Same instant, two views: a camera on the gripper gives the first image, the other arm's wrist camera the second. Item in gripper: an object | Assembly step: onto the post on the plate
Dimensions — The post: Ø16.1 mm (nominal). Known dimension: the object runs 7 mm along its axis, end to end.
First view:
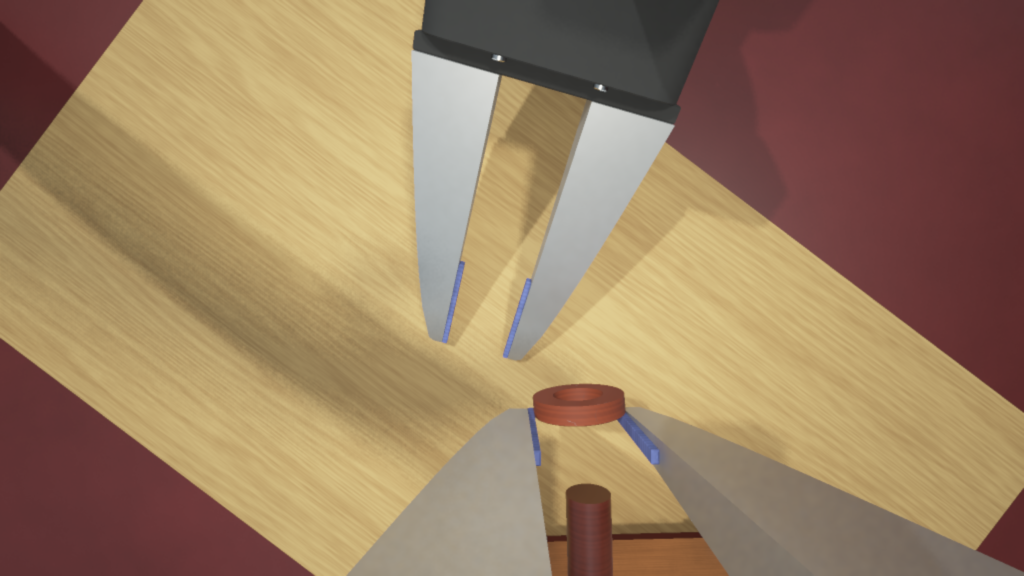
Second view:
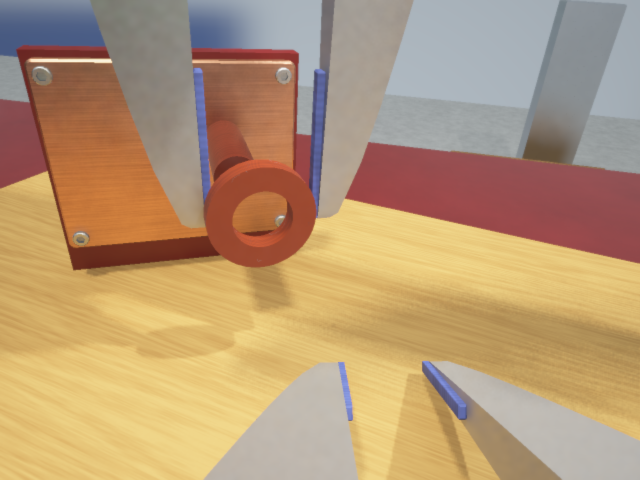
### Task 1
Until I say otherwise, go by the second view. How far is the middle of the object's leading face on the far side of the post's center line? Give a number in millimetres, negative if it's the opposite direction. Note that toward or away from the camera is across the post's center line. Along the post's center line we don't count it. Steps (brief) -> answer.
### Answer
The second view: leading end at (258, 210), post at (236, 178)
The first view: leading end at (579, 412), post at (588, 493)
Let g be the gap along the axis, d the offset away from the second view's camera, and s the offset to the right in the second view
s ≈ 3.0 mm
In the second view it looks 10.9 mm out along the axis: 0.4 g + 0.92 d - 0.02 s = 10.9
In the first view it looks 26.0 mm out along the axis: 0.91 g + 0.38 d - 0.18 s = 26.0
Solving: g = 29.6 mm, d = -0.9 mm
Final answer: -0.9
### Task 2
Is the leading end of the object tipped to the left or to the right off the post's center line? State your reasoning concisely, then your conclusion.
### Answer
Leading end at (258, 210)
10 mm back along its center line: (266, 225)
If it were straight, that would be at (264, 226)
The difference has a component of 1.7 px to the right
At about 3.59 px/mm, that's 1.7 / 3.59 = 0.5 mm
Its rear end leans asin(0.5 / 10) = 3° that way, so its leading end points to the left
Final answer: left
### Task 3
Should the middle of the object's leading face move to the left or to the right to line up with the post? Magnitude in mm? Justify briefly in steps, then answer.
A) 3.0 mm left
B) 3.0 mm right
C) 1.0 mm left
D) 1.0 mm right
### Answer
Leading end at (258, 210), post at (236, 178)
Gap along the axis ≈ 29.6 mm
Pushed straight on, it lands at (244, 173)
Its miss has a component of 8.7 px to the right
Scale that way ≈ 2.87 px/mm
Offset = 8.7 / 2.87 = 3.0 mm
Final answer: A
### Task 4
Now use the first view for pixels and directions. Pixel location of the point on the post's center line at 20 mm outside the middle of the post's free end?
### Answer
(586, 437)
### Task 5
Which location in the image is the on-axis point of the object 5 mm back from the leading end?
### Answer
(578, 398)
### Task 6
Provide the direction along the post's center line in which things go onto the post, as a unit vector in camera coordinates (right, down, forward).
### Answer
[0.03, 1.00, 0.00]
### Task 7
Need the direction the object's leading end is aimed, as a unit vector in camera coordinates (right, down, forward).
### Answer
[0.08, 1.00, 0.00]
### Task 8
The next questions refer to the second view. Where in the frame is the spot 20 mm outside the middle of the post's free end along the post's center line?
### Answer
(245, 202)
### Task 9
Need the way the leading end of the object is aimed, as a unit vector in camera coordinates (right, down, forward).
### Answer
[-0.32, -0.49, 0.81]
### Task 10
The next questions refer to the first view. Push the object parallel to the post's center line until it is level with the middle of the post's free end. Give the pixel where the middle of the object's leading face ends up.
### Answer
(581, 495)
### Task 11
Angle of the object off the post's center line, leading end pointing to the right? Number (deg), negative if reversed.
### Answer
3
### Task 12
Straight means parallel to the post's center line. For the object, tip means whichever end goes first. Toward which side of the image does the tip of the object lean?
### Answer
Right
